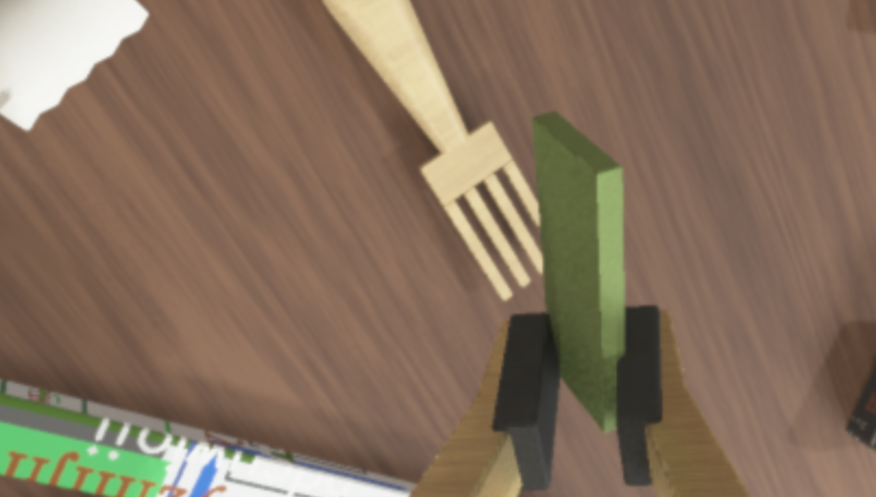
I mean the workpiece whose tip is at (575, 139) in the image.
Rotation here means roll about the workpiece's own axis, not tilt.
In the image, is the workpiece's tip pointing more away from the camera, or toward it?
Toward
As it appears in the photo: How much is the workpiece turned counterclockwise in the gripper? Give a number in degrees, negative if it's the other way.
31
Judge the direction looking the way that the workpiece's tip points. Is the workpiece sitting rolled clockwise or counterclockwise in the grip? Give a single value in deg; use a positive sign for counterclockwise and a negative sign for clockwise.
-31
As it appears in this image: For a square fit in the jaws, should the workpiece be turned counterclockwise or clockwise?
Clockwise
